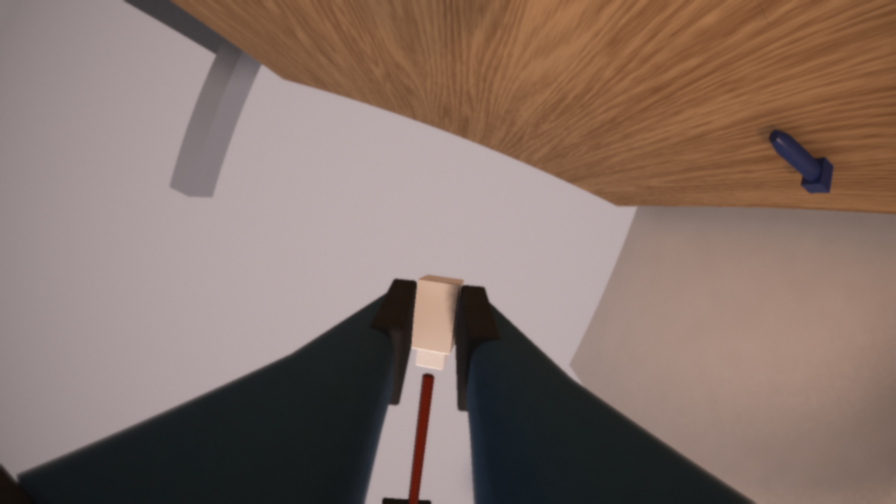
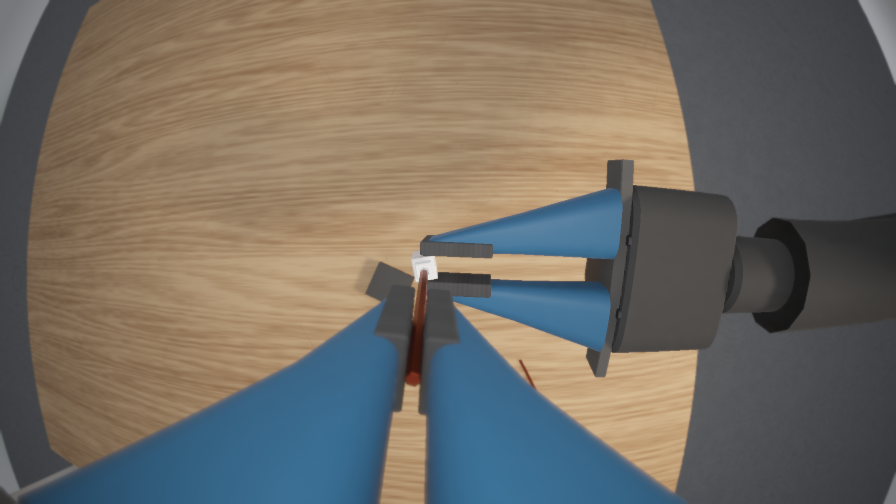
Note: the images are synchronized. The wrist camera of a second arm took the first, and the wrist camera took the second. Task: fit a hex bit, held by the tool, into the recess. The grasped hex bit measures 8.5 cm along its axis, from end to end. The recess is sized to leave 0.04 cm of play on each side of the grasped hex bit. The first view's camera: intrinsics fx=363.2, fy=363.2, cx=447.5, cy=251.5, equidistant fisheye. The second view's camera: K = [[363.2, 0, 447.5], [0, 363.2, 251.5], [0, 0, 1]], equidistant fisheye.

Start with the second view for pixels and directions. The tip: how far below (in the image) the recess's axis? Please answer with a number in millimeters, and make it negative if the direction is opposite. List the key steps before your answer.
Tip at (424, 273), recess at (424, 272)
Gap along the axis ≈ 3.5 mm
Pushed straight in, it lands at (424, 271)
Its miss has a component of 1.2 px toward the top of the picture
Scale that way ≈ 2.28 px/mm
Offset = 1.2 / 2.28 = 0.5 mm
Answer: -0.5

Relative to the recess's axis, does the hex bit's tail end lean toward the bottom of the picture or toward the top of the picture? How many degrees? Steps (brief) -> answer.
Tip at (424, 273)
50 mm back along its center line: (419, 316)
If it were straight, that would be at (419, 317)
The difference has a component of 0.9 px toward the top of the picture
At about 3.27 px/mm, that's 0.9 / 3.27 = 0.3 mm
Its tail end leans asin(0.3 / 50) = 0° that way
Answer: 0°

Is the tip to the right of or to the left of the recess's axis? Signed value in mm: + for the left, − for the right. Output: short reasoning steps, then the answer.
Tip at (424, 273), recess at (424, 272)
Gap along the axis ≈ 3.5 mm
Pushed straight in, it lands at (424, 271)
Its miss has a component of 0.2 px to the right
Scale that way ≈ 2.35 px/mm
Offset = 0.2 / 2.35 = 0.1 mm
Answer: -0.1

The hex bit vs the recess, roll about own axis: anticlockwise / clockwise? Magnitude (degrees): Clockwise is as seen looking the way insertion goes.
Can't tell exactly from this view: somewhere between 15° clockwise and 14° anticlockwise. I'd look again from closer, or from another side.
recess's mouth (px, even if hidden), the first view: (431, 363)
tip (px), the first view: (428, 375)
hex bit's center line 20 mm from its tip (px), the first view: (421, 434)
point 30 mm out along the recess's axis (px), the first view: (421, 451)
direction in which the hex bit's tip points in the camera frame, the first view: [0.13, -0.99, -0.06]
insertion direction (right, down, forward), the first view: [0.12, -0.99, -0.06]
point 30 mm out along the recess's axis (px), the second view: (422, 293)
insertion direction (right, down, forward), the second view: [-0.04, -0.19, 0.98]
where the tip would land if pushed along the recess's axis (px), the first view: (429, 363)
